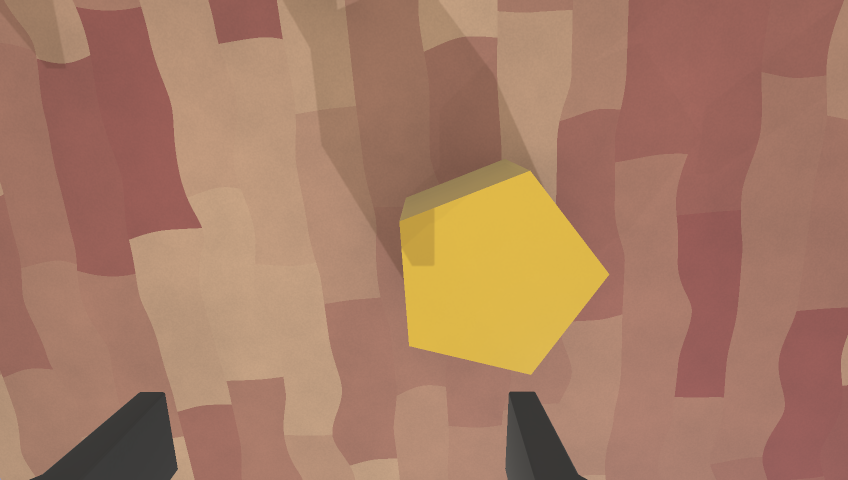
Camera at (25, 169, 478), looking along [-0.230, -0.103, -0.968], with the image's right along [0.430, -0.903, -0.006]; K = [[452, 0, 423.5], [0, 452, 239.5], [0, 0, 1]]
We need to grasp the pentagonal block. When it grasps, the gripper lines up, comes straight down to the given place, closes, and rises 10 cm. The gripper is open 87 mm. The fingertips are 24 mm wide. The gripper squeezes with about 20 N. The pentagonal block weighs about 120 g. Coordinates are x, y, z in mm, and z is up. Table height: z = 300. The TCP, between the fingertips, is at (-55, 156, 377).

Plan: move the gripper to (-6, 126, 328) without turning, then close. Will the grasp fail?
No

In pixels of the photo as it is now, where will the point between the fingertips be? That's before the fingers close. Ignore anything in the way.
(499, 260)

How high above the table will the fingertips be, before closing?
28 mm
